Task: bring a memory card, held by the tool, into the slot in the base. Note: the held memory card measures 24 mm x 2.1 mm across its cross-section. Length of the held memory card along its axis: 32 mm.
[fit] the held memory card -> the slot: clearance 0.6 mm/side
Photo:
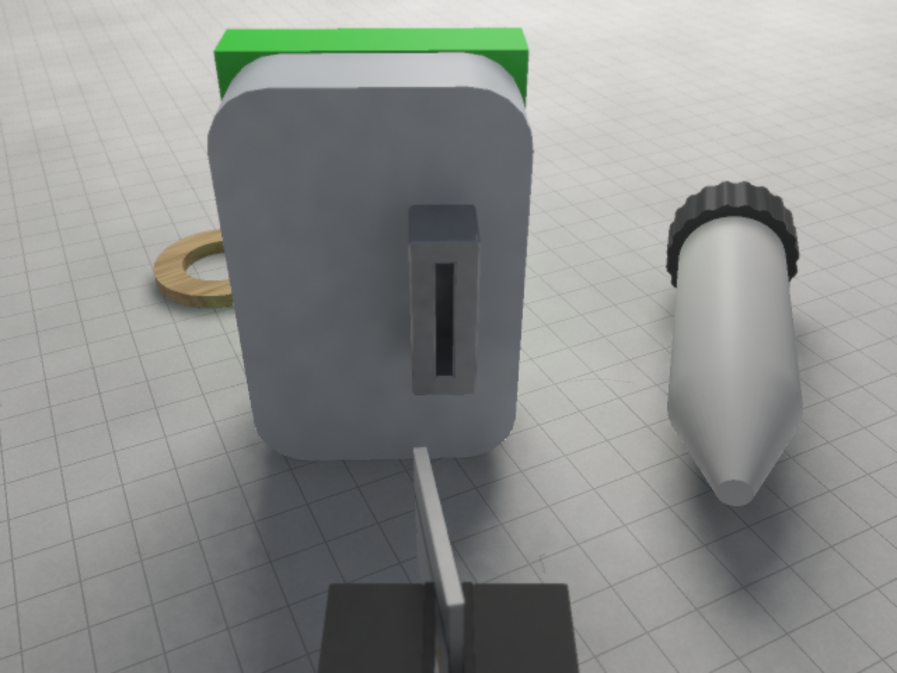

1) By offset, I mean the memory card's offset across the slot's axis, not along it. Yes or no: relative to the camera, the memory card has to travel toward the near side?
Yes
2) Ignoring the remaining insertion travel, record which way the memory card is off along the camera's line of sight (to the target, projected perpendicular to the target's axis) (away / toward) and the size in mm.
Away, 14.3 mm
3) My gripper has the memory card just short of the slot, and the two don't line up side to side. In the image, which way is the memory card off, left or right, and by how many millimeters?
Left, 4.9 mm
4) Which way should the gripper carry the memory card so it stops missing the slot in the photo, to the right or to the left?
It should carry it to the right.
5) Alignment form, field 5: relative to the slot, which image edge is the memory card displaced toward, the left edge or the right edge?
Left edge
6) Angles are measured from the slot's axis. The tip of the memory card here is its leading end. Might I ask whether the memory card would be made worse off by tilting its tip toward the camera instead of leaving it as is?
No
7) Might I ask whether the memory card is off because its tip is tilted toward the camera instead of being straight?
No
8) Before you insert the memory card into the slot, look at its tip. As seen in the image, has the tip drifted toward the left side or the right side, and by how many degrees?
The left side, 8.1 degrees
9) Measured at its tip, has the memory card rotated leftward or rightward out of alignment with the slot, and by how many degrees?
Leftward, 8.1°
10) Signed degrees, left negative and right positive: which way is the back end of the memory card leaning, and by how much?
+8.1°
